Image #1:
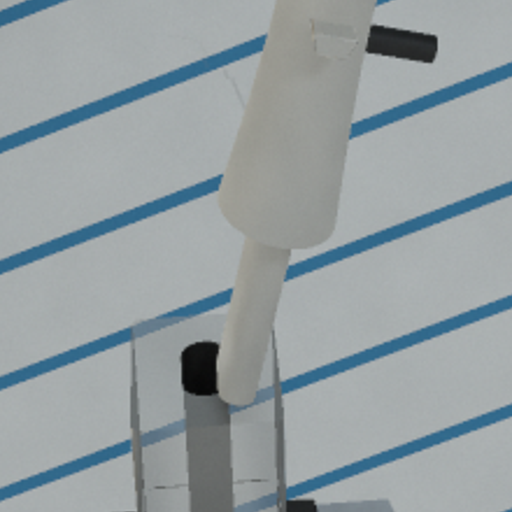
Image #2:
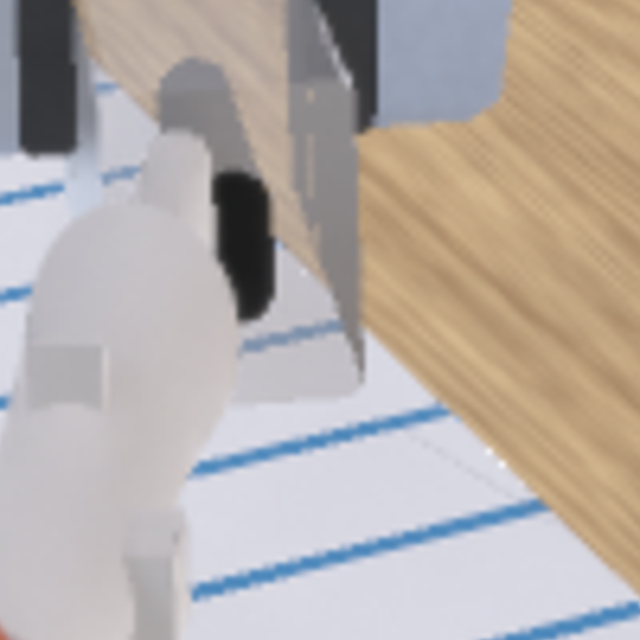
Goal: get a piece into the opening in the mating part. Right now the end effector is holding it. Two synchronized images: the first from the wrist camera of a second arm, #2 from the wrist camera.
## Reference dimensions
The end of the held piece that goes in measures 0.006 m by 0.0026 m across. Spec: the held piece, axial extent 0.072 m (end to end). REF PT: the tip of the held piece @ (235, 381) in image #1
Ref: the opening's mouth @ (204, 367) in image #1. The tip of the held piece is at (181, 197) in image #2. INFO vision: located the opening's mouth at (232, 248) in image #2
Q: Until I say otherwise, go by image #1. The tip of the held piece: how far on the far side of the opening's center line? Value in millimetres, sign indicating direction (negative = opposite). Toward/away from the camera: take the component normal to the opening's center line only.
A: -2.5

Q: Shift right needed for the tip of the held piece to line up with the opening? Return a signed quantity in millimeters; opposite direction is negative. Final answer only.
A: -2.0

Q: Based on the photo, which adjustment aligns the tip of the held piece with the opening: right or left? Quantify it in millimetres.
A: 2.0 mm left

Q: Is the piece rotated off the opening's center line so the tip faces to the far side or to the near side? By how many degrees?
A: 0 degrees

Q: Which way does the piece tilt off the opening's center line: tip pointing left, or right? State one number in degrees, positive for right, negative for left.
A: -13

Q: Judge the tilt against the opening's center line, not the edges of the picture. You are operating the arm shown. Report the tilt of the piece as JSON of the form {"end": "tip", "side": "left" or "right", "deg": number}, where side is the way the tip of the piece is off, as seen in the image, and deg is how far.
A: {"end": "tip", "side": "left", "deg": 13}

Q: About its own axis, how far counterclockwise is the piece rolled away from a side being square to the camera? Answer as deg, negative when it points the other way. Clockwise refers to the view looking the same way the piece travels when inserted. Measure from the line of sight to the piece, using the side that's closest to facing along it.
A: 10
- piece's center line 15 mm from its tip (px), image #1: (280, 192)
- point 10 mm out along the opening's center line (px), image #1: (198, 244)
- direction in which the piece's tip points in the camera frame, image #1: [-0.23, 0.89, 0.39]
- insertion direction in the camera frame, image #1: [0.00, 0.90, 0.43]
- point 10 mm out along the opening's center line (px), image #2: (263, 345)
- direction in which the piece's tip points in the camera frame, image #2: [0.13, -0.29, 0.95]
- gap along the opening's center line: 0.4 mm
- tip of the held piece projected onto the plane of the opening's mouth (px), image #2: (179, 193)
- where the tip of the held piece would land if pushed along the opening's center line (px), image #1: (235, 386)

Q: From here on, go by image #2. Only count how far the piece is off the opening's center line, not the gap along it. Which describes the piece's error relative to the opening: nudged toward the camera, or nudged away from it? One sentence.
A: It's nudged toward the camera.
